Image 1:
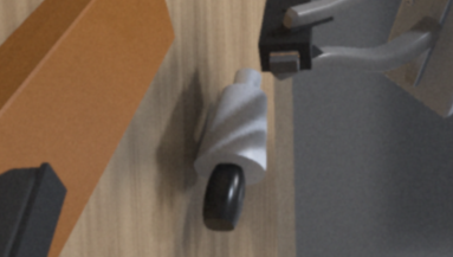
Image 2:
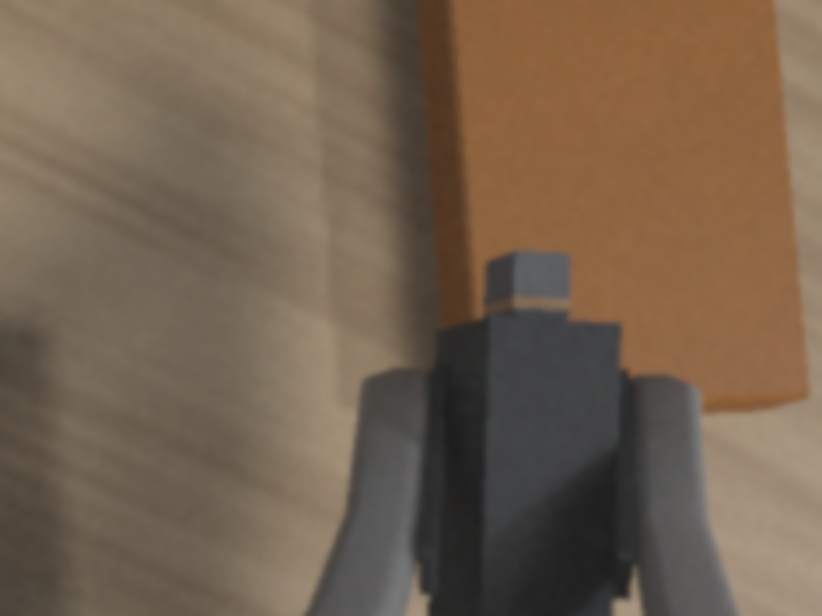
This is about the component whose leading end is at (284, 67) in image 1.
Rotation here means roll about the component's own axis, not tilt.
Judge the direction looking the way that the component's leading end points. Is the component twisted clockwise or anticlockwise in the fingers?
clockwise
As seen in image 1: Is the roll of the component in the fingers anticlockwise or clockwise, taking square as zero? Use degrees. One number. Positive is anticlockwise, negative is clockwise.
17
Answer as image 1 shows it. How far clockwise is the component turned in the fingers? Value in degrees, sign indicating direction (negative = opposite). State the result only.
-17
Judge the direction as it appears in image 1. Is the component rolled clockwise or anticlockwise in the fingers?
anticlockwise
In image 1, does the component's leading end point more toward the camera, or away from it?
toward
